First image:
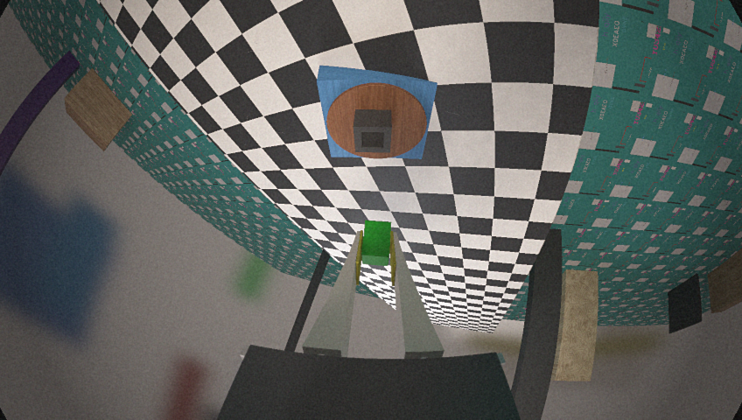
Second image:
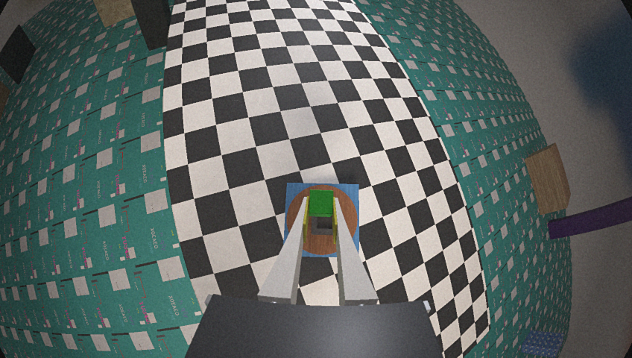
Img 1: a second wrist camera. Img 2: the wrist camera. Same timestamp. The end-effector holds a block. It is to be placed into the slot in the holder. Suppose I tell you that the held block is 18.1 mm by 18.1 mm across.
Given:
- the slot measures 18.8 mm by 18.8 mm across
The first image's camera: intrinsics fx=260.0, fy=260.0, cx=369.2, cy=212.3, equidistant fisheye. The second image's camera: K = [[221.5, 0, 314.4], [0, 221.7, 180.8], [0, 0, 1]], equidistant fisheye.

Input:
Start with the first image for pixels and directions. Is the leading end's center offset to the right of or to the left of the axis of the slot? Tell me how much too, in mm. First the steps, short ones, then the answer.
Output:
Leading end at (378, 226), slot at (372, 140)
Gap along the axis ≈ 81.9 mm
Pushed straight in, it lands at (379, 143)
Its miss has a component of 7.2 px right
Scale that way ≈ 1.13 px/mm
Offset = 7.2 / 1.13 = 6.4 mm
So: 6.4 mm right

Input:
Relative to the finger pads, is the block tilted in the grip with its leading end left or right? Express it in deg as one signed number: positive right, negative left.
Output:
3

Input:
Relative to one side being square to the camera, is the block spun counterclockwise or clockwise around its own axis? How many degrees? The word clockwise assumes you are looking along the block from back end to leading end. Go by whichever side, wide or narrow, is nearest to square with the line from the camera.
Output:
1° counterclockwise

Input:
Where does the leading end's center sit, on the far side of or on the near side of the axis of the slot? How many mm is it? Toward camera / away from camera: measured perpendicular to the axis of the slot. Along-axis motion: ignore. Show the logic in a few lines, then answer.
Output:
Leading end at (378, 226), slot at (372, 140)
Gap along the axis ≈ 81.9 mm
Pushed straight in, it lands at (379, 143)
Its miss has a component of 2.7 px to the far side
Scale that way ≈ 0.78 px/mm
Offset = 2.7 / 0.78 = 3.5 mm
So: 3.5 mm to the far side
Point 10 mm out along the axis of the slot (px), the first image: (372, 148)
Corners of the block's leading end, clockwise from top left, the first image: (365, 219), (390, 221), (389, 233), (366, 231)
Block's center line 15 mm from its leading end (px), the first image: (376, 245)
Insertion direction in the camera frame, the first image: [0.04, -0.88, 0.48]
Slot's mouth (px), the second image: (324, 221)
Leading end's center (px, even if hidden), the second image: (319, 206)
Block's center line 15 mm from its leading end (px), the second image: (320, 203)
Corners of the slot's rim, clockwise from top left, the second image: (317, 213), (332, 213), (332, 228), (316, 228)
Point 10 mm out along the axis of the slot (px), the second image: (324, 220)
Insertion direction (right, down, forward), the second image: [0.02, 0.29, 0.96]
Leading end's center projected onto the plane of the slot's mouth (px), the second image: (319, 218)

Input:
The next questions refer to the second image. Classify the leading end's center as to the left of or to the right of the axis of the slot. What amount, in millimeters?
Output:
6.2 mm left

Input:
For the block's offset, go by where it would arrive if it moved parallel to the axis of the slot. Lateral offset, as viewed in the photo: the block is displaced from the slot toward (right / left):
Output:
Left
